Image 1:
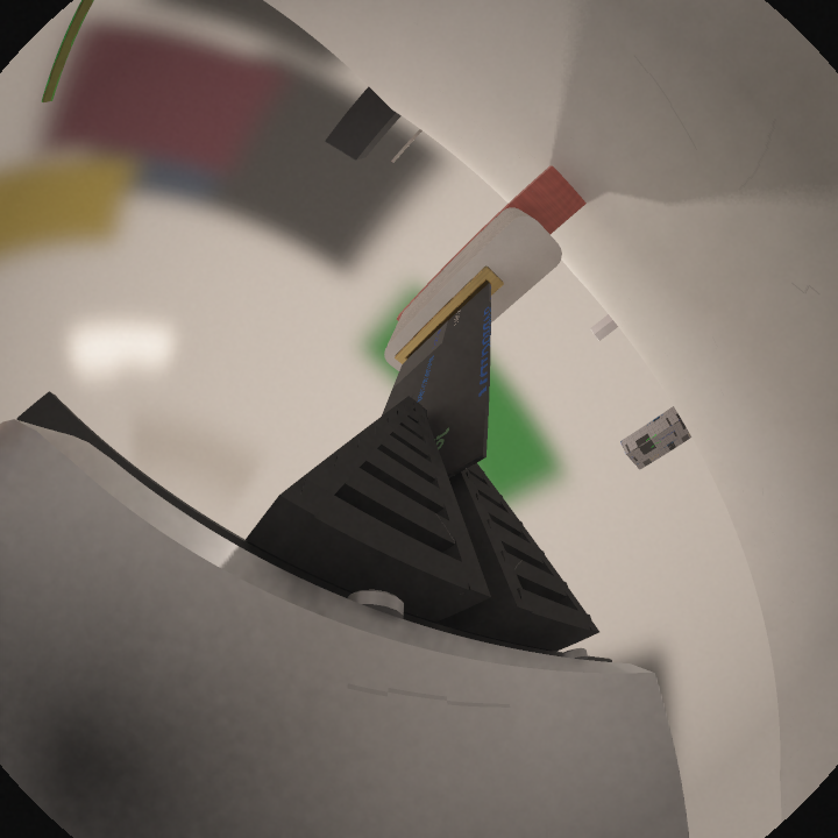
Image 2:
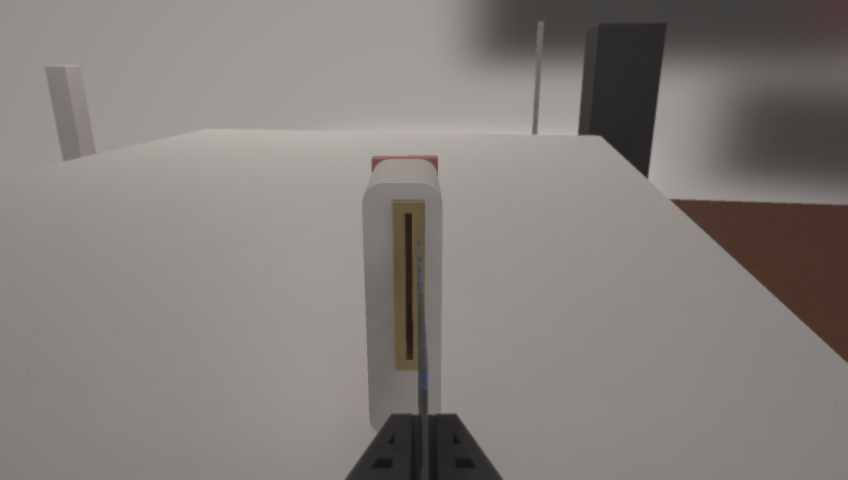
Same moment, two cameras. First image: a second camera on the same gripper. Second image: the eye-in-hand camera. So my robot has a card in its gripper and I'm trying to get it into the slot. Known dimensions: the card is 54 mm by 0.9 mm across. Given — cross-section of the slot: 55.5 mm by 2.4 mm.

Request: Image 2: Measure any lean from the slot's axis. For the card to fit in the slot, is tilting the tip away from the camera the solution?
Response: No
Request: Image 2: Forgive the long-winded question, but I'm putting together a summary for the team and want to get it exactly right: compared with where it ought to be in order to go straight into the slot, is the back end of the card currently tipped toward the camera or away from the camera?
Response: Toward
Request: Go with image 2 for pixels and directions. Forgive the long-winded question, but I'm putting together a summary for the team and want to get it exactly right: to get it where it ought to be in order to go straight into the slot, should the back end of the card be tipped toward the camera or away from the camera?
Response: Away
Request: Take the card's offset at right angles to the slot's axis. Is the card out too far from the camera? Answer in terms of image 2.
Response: Yes
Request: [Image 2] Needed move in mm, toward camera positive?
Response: 3.9 mm
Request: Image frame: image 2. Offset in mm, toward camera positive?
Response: -3.9 mm
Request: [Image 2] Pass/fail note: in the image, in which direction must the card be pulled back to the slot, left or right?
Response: Left
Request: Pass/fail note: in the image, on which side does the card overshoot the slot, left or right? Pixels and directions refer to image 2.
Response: Right
